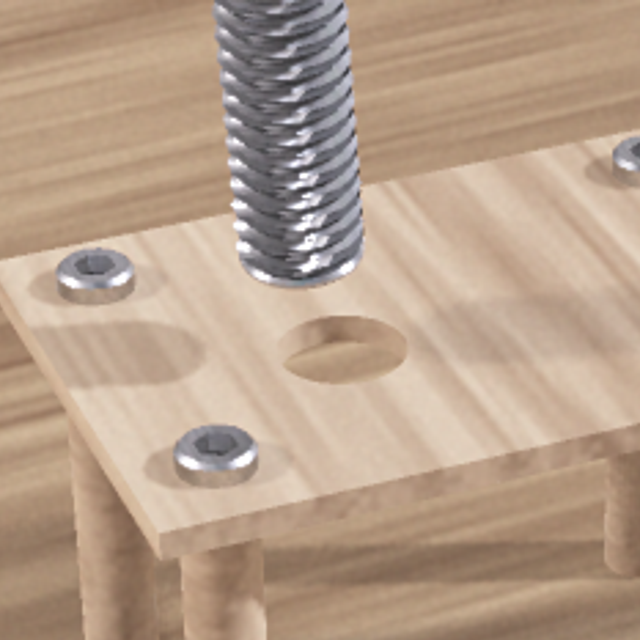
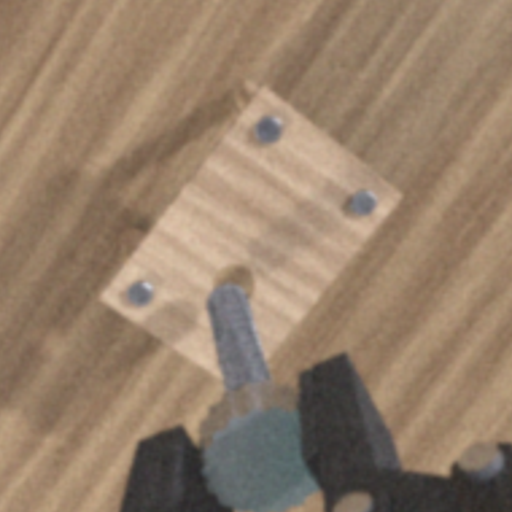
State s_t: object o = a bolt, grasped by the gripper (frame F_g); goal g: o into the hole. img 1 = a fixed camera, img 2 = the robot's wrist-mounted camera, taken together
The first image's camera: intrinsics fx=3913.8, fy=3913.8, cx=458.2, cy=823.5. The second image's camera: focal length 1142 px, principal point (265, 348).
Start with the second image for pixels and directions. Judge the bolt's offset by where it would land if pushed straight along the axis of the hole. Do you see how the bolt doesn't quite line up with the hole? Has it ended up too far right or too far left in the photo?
It's ended up too far left.
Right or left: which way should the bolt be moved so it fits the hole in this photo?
right
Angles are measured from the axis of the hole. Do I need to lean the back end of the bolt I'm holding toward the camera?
Yes.
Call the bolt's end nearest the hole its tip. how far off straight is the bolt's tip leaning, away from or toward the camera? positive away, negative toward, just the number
-5°
